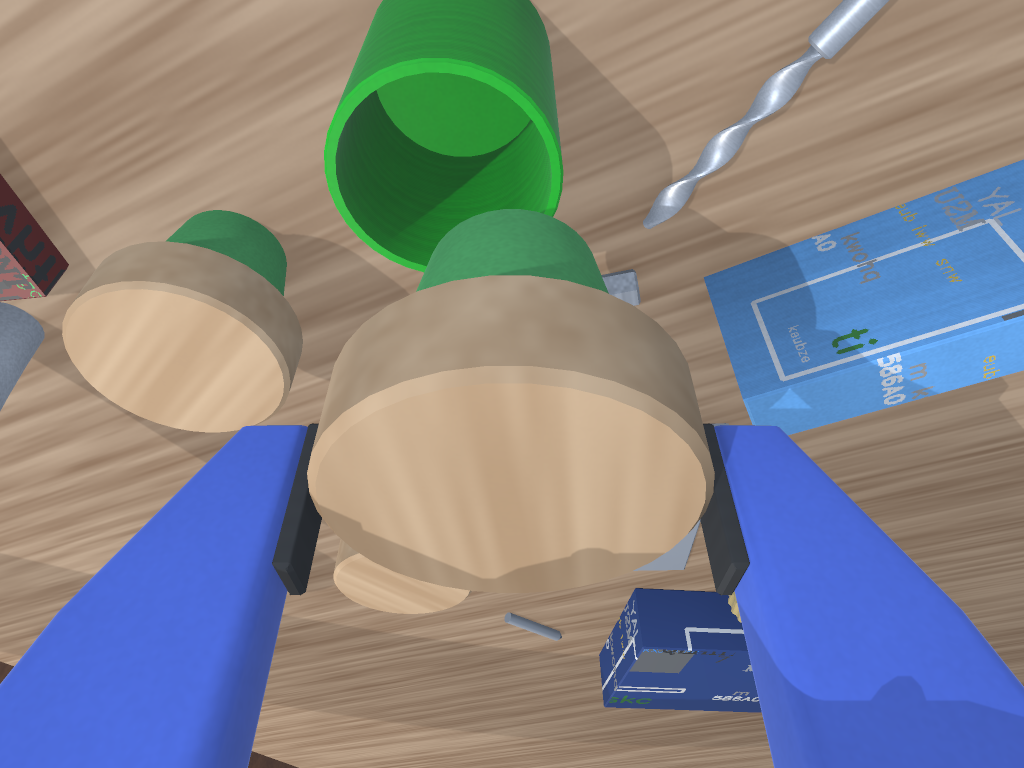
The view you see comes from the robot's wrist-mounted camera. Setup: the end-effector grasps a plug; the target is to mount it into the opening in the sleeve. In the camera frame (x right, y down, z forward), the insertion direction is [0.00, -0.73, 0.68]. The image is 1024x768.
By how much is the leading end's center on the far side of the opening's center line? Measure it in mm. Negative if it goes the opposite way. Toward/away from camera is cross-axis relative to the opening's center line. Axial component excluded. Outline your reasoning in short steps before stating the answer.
Leading end at (512, 281), opening at (444, 182)
Gap along the axis ≈ 11.1 mm
Pushed straight in, it lands at (512, 236)
Its miss has a component of 48.7 px away from the camera
Scale that way ≈ 5.9 px/mm
Offset = 48.7 / 5.9 = 8.3 mm
Answer: 8.3
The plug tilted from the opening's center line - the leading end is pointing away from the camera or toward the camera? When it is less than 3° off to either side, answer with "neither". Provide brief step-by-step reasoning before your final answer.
Leading end at (512, 281)
30 mm back along its center line: (511, 455)
If it were straight, that would be at (513, 453)
The difference has a component of 2.6 px away from the camera
At about 5.49 px/mm, that's 2.6 / 5.49 = 0.5 mm
Its back end leans asin(0.5 / 30) = 1° that way, so its leading end points toward the camera
Answer: neither
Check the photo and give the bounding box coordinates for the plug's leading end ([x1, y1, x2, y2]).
[428, 209, 596, 341]
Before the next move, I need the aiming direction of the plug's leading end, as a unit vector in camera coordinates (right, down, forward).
[0.01, -0.74, 0.67]
